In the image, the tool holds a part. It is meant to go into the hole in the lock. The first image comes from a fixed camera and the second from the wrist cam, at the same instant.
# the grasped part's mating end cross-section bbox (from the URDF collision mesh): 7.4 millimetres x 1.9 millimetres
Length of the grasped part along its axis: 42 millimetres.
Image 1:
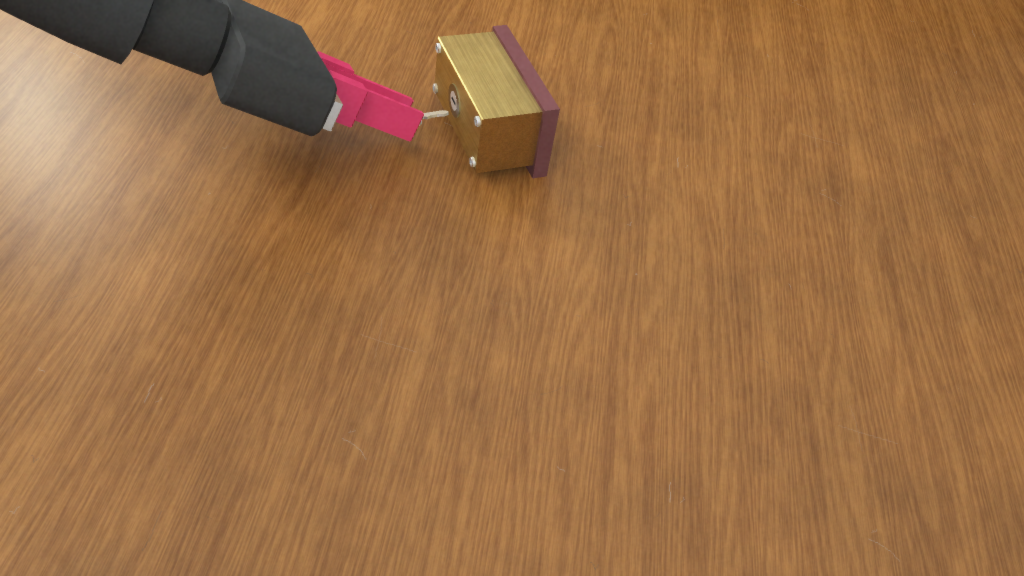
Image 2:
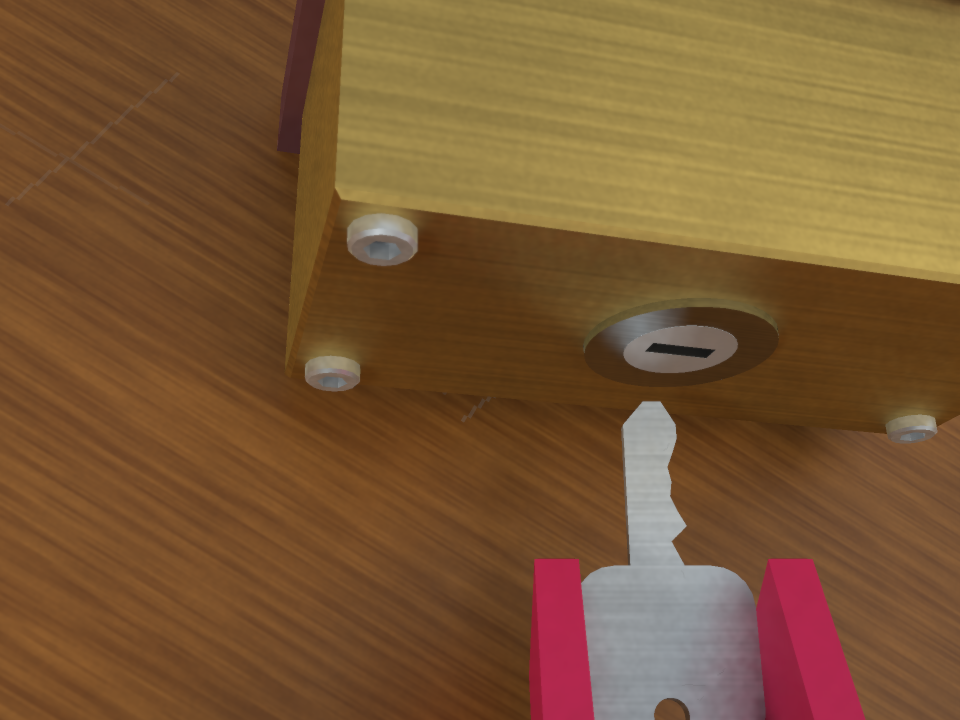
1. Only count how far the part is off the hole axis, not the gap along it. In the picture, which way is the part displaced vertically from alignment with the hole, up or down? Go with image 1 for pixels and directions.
Down
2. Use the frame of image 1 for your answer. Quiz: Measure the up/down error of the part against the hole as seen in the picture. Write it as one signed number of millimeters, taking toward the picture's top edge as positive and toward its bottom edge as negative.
-7 mm
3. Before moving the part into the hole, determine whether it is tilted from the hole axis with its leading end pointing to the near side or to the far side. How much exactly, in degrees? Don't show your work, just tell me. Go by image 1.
near side, 1.7°
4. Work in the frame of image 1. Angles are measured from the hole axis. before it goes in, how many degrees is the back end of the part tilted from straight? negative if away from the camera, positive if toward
-1.7°
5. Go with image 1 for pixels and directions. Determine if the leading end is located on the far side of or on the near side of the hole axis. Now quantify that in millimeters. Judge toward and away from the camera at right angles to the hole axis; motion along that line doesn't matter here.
far side, 6 mm
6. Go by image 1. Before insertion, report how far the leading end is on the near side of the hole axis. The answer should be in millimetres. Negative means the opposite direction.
-6
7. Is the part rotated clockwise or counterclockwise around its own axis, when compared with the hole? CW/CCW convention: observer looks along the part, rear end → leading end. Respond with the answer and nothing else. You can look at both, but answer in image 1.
counterclockwise
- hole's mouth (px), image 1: [453, 100]
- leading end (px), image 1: [448, 112]
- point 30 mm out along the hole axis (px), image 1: [410, 105]
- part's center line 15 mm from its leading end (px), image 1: [427, 116]
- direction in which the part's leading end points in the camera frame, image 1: [0.93, -0.21, 0.29]
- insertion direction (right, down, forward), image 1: [0.93, -0.18, 0.32]
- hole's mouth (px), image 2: [680, 350]
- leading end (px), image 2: [650, 404]
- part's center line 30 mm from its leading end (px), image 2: [665, 650]
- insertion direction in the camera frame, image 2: [-0.01, -0.91, 0.41]
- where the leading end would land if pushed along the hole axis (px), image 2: [648, 380]
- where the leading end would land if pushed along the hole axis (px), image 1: [452, 112]
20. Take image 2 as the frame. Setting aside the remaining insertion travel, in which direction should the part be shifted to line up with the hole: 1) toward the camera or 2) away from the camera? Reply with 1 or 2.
1
